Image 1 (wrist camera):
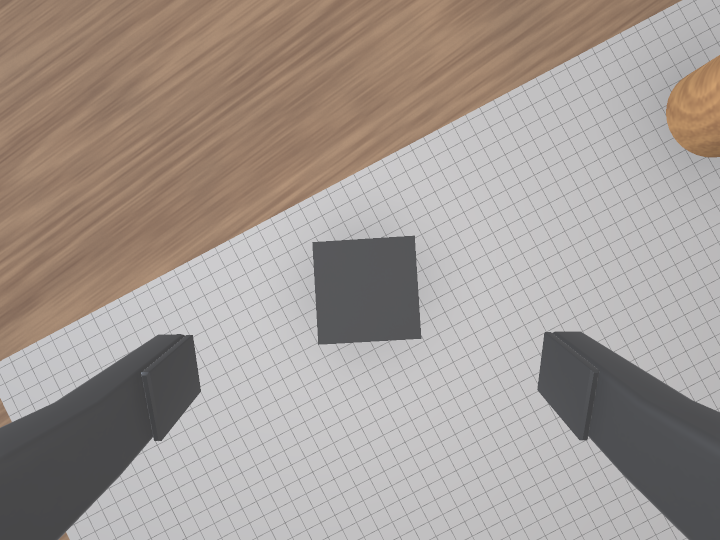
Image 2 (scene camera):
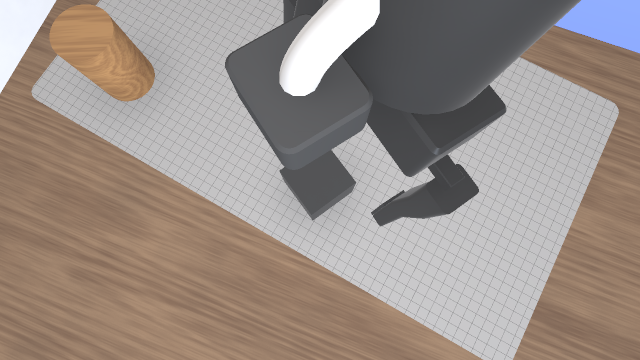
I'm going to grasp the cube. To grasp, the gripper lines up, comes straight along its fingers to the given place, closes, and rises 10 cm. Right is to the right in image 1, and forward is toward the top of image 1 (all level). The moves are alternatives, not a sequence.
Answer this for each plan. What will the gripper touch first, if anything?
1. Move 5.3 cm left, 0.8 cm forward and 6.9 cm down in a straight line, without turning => The cube
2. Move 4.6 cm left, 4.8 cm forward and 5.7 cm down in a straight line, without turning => The cube
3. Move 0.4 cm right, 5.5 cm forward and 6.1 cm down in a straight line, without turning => Nothing
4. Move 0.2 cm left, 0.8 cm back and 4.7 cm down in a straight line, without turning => Nothing
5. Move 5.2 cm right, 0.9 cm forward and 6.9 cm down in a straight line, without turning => The cube
